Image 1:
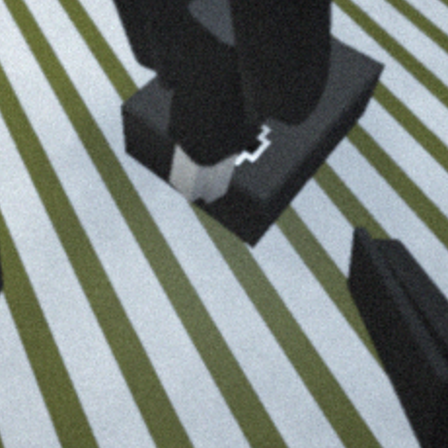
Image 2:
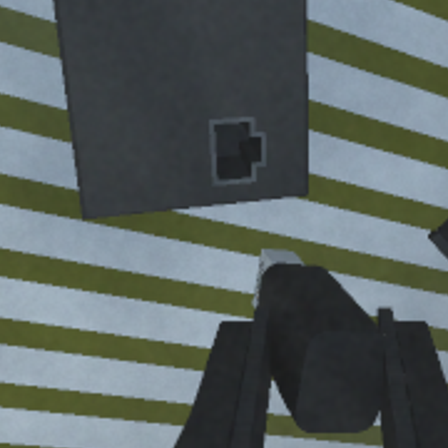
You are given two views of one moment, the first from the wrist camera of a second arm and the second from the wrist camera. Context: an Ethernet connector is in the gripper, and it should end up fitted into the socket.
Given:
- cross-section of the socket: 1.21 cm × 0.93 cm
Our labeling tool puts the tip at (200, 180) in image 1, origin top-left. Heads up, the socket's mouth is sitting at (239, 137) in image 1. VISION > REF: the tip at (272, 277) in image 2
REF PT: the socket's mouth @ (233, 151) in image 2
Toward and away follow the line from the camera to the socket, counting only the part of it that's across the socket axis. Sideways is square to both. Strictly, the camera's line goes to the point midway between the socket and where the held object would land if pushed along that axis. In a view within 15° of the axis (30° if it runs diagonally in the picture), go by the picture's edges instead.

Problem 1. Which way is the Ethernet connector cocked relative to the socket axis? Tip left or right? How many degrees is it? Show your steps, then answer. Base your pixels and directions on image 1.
Tip at (200, 180)
30 mm back along its center line: (226, 78)
If it were straight, that would be at (207, 89)
The difference has a component of 16.6 px right
At about 5.74 px/mm, that's 16.6 / 5.74 = 2.9 mm
Its tail end leans asin(2.9 / 30) = 6° that way, so its tip points left
So: left, 6 deg
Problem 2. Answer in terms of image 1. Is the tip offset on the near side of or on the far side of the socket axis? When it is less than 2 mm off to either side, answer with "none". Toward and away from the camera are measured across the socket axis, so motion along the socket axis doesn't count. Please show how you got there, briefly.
Image 1: tip at (200, 180), socket at (239, 137)
Image 2: tip at (272, 277), socket at (233, 151)
Let g be the gap along the axis, d the offset away from image 1's camera, and s the offset to the right in image 1
s ≈ -7.7 mm
In image 1 it looks -10.6 mm out along the axis: 0.59 g + 0.81 d + 0.04 s = -10.6
In image 2 it looks 26.1 mm out along the axis: 0.35 g - 0.93 d - 0.14 s = 26.1
Solving: g = 12.9 mm, d = -22.1 mm
So: near side
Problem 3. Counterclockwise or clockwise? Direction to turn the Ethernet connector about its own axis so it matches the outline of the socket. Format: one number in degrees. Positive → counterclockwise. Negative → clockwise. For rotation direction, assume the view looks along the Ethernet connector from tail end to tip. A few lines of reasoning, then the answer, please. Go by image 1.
Across its tip, its midline runs from (187, 167) to (213, 195)
Matched to the socket, that would run from (184, 169) to (216, 193)
So it's rolled about 13° clockwise
So: 13
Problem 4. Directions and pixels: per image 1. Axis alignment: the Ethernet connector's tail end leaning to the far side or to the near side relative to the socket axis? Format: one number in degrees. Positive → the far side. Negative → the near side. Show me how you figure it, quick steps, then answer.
Tip at (200, 180)
30 mm back along its center line: (226, 78)
If it were straight, that would be at (207, 89)
The difference has a component of 14.8 px to the far side
At about 4.34 px/mm, that's 14.8 / 4.34 = 3.4 mm
Its tail end leans asin(3.4 / 30) = 7° that way, so its tip points to the near side
So: 7
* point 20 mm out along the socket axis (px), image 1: (248, 85)
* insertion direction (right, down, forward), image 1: [-0.01, 0.61, 0.79]
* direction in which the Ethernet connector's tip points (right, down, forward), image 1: [-0.12, 0.68, 0.72]
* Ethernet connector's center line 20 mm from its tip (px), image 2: (298, 315)
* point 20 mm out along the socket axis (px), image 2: (250, 186)
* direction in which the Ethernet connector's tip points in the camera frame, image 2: [-0.29, -0.20, 0.94]
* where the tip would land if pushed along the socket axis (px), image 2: (260, 249)
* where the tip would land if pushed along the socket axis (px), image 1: (197, 209)
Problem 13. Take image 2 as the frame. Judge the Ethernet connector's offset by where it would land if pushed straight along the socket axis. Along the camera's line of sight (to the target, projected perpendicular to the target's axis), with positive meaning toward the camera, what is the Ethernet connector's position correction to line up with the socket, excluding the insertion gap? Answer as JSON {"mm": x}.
{"mm": 23.2}
